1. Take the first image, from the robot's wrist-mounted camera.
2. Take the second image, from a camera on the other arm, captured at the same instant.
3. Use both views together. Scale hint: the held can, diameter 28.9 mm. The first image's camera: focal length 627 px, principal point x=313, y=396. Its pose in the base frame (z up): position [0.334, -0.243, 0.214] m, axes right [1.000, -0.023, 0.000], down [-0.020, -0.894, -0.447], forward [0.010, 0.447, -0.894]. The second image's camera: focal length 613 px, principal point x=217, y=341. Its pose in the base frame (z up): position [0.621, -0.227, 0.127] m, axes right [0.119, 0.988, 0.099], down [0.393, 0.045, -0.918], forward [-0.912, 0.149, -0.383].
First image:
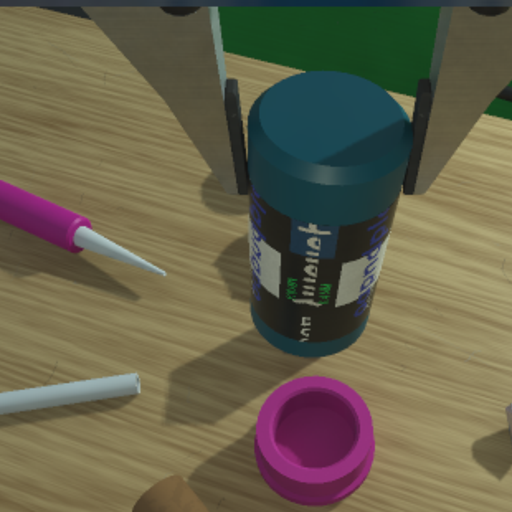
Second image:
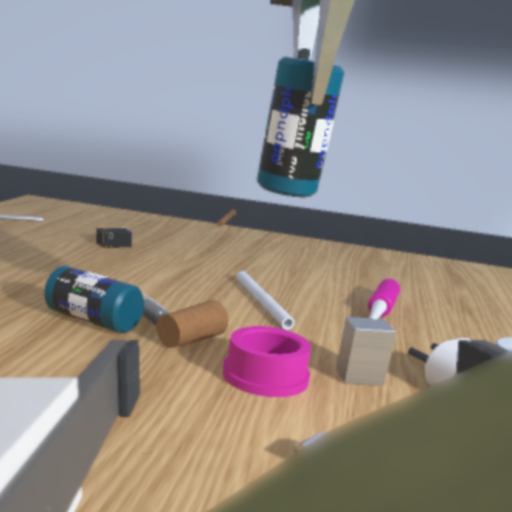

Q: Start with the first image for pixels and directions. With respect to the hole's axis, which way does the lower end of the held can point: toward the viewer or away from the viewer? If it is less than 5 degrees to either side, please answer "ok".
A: ok
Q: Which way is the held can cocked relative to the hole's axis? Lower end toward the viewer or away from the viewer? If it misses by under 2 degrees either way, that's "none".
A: Toward
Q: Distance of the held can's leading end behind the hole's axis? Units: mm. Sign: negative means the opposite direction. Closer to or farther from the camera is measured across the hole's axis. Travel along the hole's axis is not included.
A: -2.7
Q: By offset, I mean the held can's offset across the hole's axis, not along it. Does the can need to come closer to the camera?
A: No.
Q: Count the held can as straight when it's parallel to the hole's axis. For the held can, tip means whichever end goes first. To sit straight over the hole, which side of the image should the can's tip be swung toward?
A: Right
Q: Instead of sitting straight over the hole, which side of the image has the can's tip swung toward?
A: Left
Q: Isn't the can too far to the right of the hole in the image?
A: No
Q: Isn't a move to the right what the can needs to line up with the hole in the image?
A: Yes
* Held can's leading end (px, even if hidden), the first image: x=309, y=312
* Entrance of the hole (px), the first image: x=314, y=427
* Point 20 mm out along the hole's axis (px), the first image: x=314, y=402
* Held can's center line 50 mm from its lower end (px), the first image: x=329, y=142
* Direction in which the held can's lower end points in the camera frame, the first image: [-0.08, 0.49, 0.87]
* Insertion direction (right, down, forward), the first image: [0.00, 0.45, 0.89]
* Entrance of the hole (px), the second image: x=270, y=341
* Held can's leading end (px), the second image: x=285, y=189
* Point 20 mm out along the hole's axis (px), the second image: x=275, y=304
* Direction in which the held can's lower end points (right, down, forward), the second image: [-0.15, 0.88, 0.45]
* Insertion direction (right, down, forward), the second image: [-0.10, 0.92, 0.38]
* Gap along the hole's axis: 76.4 mm
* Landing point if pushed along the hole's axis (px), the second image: x=264, y=339
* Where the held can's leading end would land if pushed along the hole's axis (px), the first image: x=310, y=434
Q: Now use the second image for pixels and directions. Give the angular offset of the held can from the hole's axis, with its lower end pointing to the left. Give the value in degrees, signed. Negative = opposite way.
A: 4
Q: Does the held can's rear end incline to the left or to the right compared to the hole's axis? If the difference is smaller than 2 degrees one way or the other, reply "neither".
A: Right
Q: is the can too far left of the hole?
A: yes
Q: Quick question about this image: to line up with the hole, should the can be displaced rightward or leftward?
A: It should be displaced rightward.
